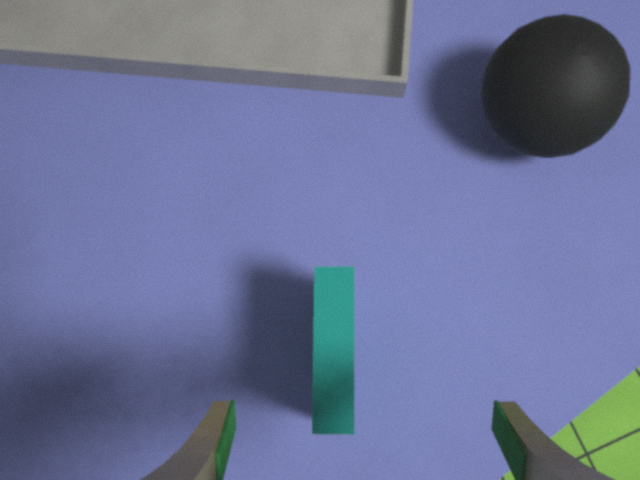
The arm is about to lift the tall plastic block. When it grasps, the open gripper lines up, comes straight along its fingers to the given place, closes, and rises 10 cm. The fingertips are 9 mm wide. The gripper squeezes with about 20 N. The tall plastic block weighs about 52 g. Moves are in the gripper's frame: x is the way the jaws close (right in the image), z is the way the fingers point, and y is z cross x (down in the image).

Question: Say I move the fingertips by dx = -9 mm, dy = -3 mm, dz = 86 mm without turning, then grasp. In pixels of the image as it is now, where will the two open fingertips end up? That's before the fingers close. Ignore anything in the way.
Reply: (246, 288) and (412, 288)

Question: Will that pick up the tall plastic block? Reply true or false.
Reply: true
